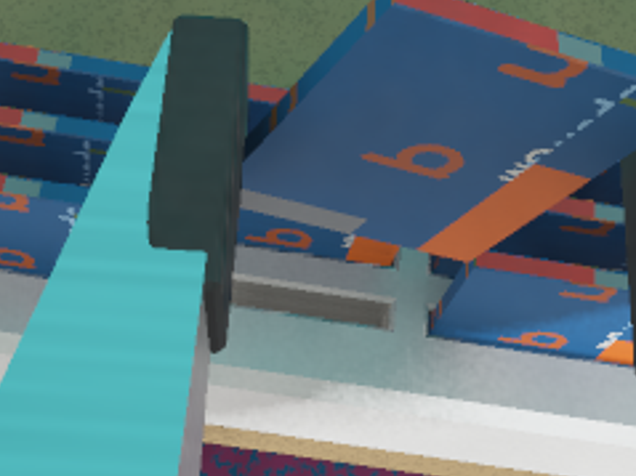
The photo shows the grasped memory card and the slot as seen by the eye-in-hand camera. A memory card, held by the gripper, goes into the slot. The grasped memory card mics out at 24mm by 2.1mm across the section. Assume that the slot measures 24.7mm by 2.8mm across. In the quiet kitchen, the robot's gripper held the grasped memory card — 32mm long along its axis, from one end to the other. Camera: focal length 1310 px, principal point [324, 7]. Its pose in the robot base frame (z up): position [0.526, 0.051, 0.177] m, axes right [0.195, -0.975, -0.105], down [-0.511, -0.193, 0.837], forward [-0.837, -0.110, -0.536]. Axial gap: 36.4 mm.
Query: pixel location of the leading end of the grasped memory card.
[342, 221]

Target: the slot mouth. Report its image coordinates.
[279, 297]

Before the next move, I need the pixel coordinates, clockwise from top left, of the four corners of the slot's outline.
[169, 267], [391, 301], [389, 326], [165, 292]

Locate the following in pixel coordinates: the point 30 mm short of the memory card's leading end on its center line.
[539, 55]

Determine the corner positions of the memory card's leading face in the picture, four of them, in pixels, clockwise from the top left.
[209, 177], [466, 240], [467, 263], [206, 200]

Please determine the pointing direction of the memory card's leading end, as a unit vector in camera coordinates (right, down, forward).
[-0.43, 0.49, 0.76]

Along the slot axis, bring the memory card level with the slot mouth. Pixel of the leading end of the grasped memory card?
[288, 352]

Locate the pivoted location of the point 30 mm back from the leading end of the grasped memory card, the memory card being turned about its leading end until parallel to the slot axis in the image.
[415, 42]

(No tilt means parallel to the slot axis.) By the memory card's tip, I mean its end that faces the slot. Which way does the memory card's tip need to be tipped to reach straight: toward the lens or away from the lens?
Away from the lens, by 6.6°.

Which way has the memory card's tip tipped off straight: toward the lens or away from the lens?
Toward the lens, by 6.6°.

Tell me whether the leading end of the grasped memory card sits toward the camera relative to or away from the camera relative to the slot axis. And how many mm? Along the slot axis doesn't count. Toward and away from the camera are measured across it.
toward, 5.3 mm

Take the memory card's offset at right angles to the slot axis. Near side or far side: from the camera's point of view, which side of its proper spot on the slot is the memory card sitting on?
Near side

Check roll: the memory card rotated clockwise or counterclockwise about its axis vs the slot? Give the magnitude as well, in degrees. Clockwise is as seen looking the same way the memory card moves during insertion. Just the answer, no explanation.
counterclockwise, 2.9 degrees

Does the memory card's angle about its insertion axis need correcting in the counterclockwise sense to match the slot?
No.

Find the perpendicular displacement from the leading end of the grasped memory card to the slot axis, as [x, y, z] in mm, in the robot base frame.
[-0.1, 1.7, -5.9]

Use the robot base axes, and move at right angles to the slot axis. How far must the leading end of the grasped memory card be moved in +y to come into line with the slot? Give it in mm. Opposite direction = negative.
1.7

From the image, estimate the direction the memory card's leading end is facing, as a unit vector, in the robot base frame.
[-0.97, 0.24, 0.05]

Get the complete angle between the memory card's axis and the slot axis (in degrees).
16.8 degrees
